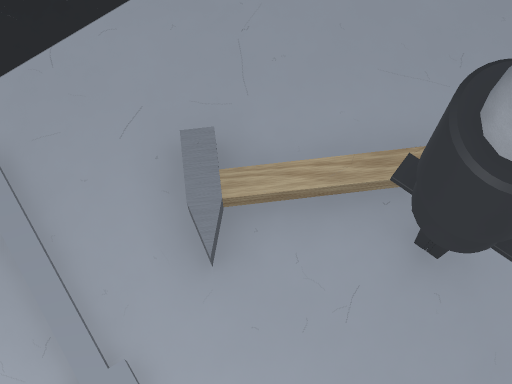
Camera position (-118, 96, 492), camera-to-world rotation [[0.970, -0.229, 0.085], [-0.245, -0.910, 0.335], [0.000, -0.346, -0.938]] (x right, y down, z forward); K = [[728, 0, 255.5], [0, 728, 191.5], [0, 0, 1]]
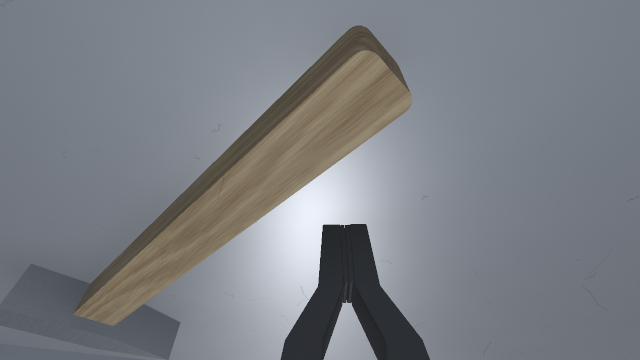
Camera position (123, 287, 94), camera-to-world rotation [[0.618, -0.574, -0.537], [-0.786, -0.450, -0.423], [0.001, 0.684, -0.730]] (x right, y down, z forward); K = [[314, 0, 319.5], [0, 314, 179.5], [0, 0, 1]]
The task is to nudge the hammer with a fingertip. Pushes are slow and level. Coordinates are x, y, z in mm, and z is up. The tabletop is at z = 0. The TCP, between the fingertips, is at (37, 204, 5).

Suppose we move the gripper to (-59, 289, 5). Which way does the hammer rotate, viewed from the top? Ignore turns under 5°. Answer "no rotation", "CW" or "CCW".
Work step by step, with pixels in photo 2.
The push goes from (343, 236) to (98, 263).
In photo 2, it goes mostly left.
The center of mass is at (95, 306). Projected to the push's height, it's at (101, 294).
The push's line passes above the center of mass.
Pushing left, above the center of mass, turns it counterclockwise.
Answer: CCW

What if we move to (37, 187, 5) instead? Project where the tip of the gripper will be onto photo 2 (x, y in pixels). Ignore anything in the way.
(370, 249)

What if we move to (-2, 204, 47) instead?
(290, 358)

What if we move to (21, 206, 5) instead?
(321, 250)
